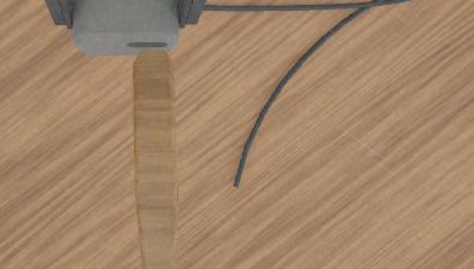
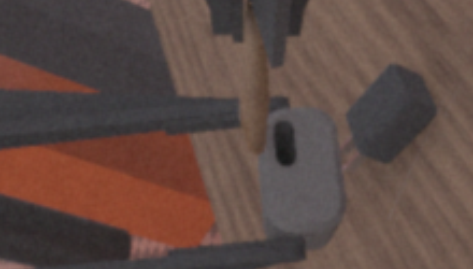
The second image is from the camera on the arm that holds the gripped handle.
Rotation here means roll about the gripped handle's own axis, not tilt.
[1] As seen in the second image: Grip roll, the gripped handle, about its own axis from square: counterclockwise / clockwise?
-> Counterclockwise
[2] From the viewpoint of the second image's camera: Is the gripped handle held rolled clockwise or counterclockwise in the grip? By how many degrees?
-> Counterclockwise, 16°
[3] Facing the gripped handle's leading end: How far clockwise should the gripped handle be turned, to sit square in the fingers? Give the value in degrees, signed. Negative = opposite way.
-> -16
